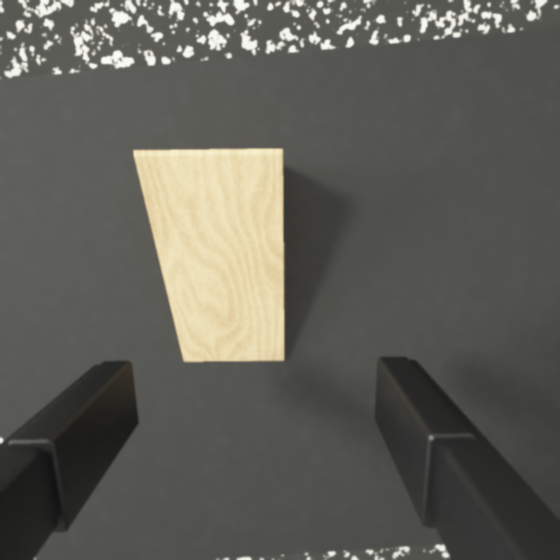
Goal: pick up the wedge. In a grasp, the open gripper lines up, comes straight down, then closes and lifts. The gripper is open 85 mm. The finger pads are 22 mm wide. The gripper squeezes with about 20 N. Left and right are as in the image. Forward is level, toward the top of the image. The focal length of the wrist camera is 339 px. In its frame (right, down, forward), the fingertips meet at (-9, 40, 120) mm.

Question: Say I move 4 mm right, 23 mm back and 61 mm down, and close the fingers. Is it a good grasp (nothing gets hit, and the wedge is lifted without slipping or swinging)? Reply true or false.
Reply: false

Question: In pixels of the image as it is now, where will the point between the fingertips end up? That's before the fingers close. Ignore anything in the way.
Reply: (272, 371)

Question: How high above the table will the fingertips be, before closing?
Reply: 15 mm

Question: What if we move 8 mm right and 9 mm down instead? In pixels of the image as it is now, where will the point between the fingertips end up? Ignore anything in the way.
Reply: (277, 379)

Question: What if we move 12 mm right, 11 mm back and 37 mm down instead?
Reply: (286, 372)

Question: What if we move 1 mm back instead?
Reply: (255, 393)

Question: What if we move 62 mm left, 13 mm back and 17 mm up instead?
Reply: (53, 457)

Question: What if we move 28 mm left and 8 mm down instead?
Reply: (184, 379)

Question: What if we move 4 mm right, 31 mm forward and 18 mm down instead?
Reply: (267, 294)

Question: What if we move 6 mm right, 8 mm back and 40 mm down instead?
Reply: (275, 362)

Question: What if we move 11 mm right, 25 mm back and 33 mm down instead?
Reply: (284, 402)
